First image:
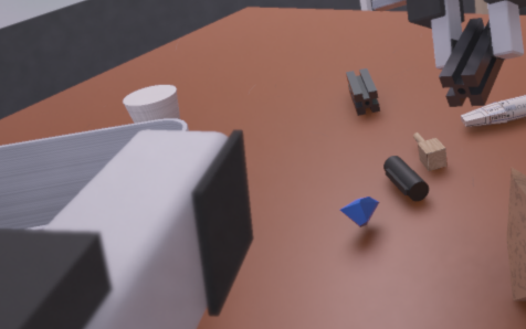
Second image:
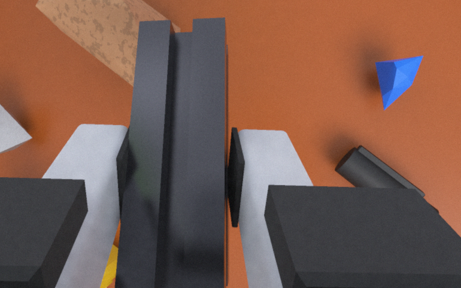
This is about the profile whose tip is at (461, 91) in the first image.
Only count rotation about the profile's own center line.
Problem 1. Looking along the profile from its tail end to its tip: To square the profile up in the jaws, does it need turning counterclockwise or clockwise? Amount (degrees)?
9° clockwise

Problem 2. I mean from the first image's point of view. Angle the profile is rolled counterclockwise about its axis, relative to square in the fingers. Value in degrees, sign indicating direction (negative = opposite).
-9

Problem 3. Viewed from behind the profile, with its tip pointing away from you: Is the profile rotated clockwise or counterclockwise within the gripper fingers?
counterclockwise

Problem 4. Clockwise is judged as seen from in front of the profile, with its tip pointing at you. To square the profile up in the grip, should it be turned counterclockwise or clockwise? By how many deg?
9° counterclockwise
